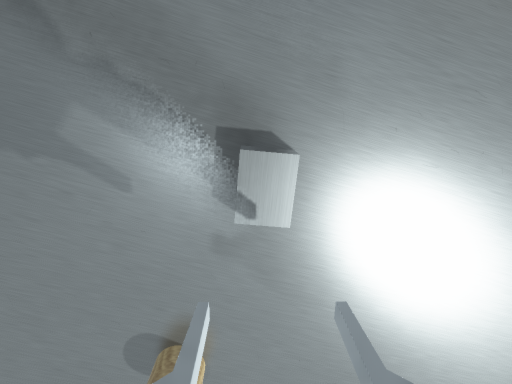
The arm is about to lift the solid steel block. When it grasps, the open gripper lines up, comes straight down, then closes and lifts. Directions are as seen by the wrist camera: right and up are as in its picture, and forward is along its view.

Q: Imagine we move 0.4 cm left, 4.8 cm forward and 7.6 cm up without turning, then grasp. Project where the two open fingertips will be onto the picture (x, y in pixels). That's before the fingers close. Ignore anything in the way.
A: (215, 158) and (306, 159)

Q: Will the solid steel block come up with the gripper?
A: Yes.
